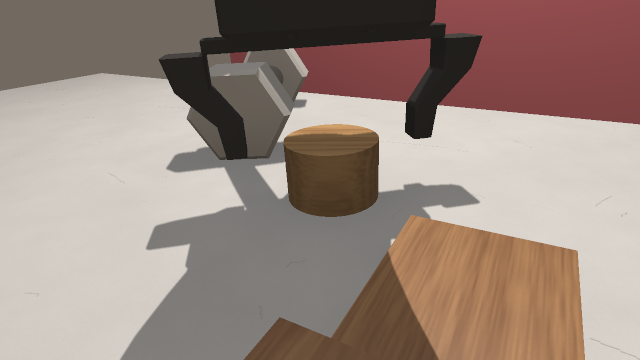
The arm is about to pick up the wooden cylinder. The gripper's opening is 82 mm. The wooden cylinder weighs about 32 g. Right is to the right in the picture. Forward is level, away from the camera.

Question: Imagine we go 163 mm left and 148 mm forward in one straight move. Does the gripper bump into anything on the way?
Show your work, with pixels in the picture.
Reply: Path of the gripper's tip: (330, 144) to (136, 94)
Height above the table: 28 mm to 28 mm
After 85 mm, a finger hits the dumbbell at (292, 108).
Answer: Yes.
